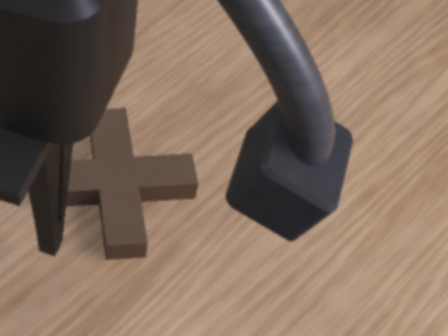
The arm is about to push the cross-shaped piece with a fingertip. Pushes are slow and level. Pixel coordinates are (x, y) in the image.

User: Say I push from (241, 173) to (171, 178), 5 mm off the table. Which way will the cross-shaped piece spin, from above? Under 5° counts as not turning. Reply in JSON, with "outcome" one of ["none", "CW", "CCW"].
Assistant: {"outcome": "none"}
